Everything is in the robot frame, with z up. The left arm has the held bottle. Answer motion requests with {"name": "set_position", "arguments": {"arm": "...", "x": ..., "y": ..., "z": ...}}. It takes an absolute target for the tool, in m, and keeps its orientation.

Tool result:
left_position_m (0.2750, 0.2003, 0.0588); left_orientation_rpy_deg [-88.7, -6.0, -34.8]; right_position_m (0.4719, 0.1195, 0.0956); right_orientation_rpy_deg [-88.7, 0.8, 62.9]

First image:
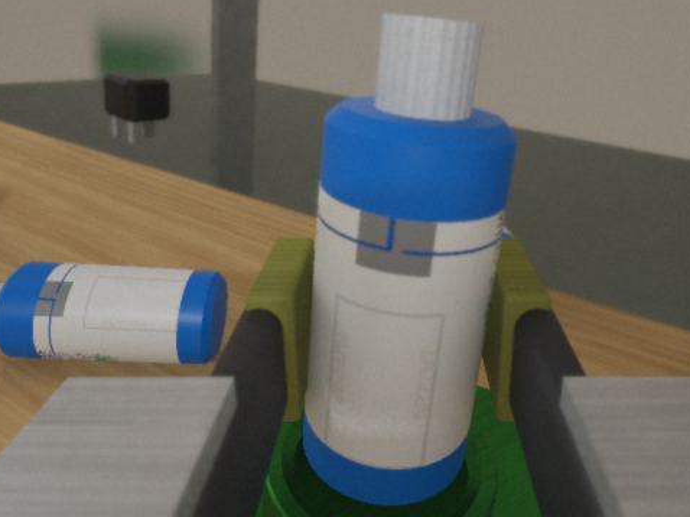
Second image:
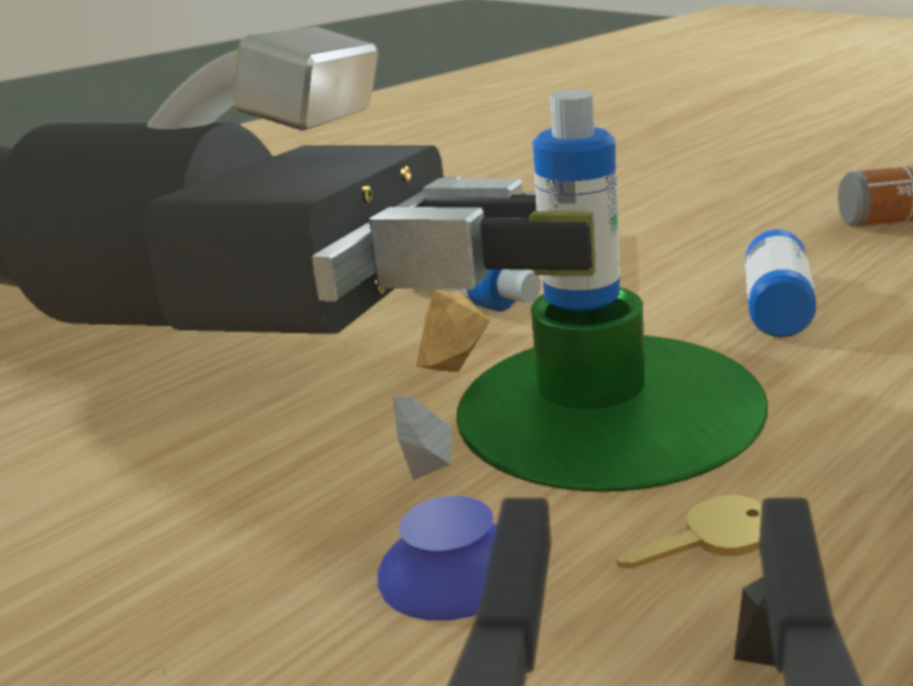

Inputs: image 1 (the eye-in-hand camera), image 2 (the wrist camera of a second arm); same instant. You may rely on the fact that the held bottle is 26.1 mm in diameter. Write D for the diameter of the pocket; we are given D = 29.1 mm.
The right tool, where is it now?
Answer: (0.4719, 0.1195, 0.0956)

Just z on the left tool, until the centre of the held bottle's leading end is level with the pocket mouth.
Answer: {"name": "set_position", "arguments": {"arm": "left", "x": 0.2750, "y": 0.2003, "z": 0.0564}}
